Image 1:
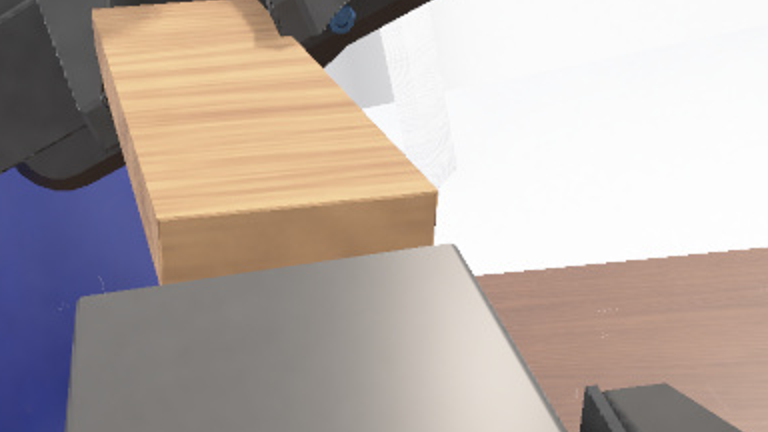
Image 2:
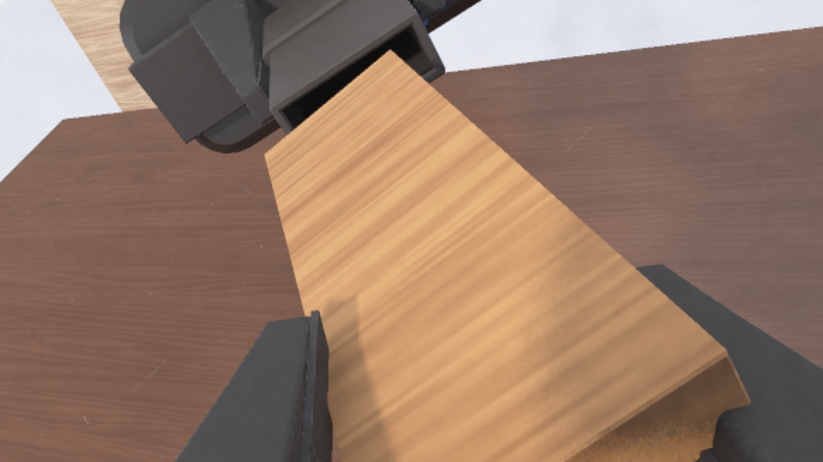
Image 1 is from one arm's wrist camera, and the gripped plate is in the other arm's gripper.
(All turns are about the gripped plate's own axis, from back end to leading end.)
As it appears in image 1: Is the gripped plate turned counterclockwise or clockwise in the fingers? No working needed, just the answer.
Clockwise
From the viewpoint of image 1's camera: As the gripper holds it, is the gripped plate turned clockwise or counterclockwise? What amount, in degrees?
26 degrees clockwise
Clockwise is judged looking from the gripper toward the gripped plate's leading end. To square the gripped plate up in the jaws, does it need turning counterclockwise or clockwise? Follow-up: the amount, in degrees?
26 degrees clockwise
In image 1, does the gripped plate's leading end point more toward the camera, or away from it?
Toward
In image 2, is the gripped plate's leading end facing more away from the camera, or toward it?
Away
